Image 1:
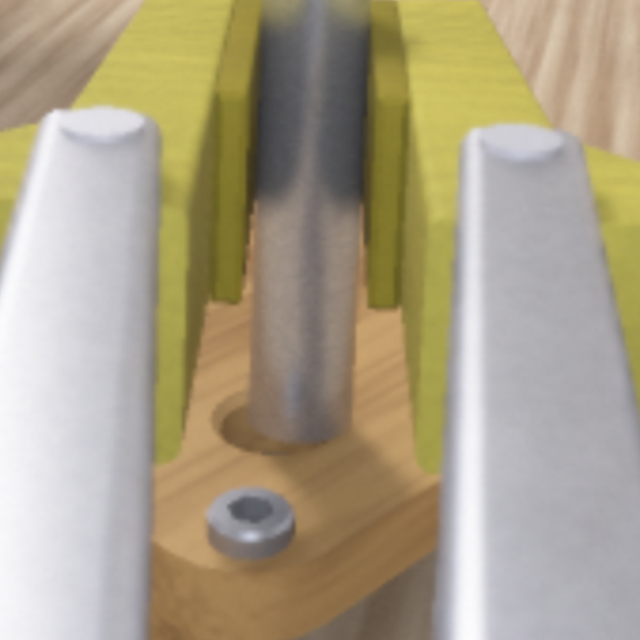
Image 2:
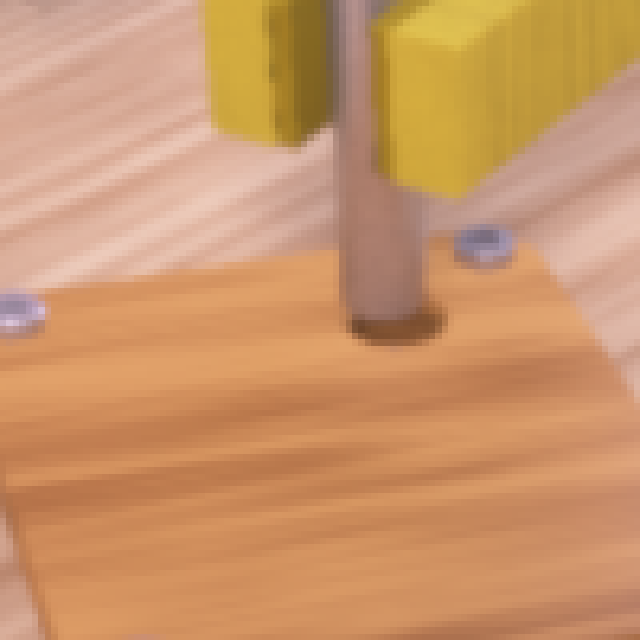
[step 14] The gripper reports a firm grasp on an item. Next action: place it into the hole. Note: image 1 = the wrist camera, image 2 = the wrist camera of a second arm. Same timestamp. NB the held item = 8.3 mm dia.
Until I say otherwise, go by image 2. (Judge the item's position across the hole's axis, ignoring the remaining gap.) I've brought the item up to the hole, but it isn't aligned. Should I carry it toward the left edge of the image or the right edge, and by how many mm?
The right edge, 1.0 mm
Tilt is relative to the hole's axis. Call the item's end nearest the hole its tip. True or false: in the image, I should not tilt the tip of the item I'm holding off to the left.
False
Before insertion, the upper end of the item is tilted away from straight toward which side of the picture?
Left
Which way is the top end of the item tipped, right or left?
It's tipped left.
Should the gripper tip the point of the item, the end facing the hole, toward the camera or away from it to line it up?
Toward the camera
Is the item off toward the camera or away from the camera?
away from the camera
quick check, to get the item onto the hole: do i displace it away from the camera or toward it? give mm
toward the camera, 2.2 mm
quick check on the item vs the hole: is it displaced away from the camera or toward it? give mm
away from the camera, 2.2 mm
